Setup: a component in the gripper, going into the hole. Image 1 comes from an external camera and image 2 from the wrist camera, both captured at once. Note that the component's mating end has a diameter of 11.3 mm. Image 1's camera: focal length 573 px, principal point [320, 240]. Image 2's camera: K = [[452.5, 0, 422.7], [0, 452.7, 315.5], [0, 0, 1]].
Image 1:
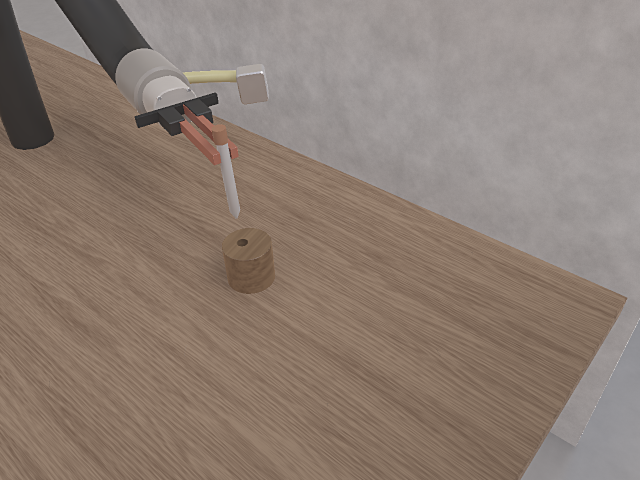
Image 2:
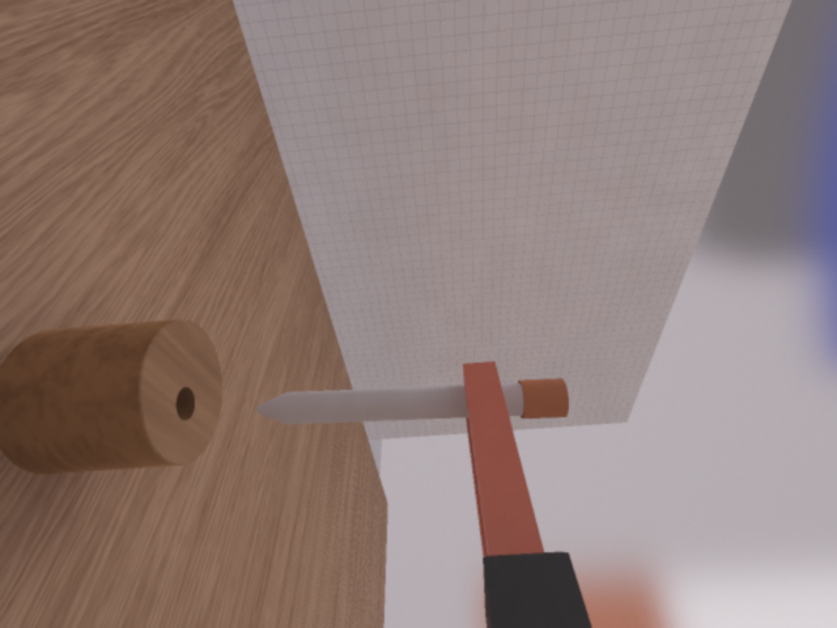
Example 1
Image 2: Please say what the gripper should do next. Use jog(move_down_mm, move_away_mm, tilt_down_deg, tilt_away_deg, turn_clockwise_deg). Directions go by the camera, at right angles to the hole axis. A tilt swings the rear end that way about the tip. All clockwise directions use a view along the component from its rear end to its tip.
jog(-3.9, 5.5, -2, -1, 0)
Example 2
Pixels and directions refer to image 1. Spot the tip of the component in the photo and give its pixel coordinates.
[236, 217]
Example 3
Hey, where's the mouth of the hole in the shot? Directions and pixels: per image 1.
[242, 242]
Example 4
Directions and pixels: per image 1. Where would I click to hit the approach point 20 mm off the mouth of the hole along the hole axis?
[240, 228]
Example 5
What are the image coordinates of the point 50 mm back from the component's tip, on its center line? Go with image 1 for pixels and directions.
[228, 179]
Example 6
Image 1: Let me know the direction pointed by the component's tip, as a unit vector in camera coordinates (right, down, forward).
[0.06, 0.75, 0.66]
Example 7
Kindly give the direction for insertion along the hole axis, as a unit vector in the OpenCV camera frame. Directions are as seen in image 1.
[0.02, 0.76, 0.65]
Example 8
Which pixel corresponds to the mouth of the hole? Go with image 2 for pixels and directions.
[185, 403]
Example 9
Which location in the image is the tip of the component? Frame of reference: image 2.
[258, 409]
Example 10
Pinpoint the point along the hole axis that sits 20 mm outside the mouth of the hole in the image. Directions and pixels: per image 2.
[238, 399]
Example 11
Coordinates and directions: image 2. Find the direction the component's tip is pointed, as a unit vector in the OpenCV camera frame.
[-1.00, 0.04, 0.03]
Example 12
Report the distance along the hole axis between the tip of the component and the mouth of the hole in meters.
0.030 m
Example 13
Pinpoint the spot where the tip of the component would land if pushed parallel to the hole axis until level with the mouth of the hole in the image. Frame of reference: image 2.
[177, 415]
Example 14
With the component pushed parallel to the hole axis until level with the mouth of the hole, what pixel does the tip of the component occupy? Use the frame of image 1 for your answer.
[239, 239]
